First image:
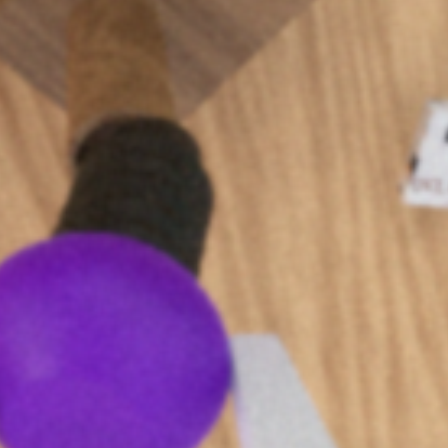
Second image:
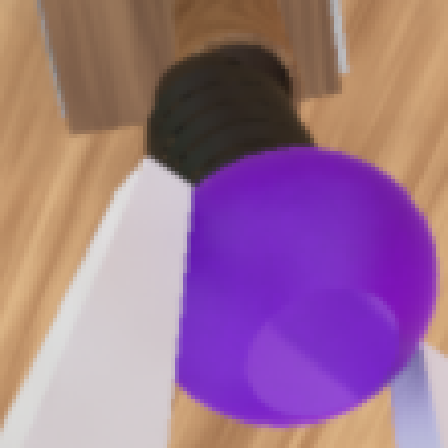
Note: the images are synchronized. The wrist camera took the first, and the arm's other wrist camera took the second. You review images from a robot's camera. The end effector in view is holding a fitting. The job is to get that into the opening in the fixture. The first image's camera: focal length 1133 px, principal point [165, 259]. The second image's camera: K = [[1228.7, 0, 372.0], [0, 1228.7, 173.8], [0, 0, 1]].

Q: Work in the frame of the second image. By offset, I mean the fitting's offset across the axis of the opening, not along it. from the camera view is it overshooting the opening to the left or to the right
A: to the left

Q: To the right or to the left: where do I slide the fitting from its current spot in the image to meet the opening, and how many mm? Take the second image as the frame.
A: To the right, 5.8 mm

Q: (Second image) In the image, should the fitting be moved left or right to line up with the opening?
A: Right

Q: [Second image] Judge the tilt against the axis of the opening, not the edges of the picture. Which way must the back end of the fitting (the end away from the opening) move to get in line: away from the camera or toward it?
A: Toward it

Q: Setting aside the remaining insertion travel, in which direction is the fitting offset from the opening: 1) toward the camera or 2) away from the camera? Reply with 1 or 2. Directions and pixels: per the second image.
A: 1

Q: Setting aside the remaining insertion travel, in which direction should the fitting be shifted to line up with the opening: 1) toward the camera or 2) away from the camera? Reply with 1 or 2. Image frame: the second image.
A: 2

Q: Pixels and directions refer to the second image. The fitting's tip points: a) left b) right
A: a

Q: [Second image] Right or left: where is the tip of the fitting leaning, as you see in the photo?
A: left
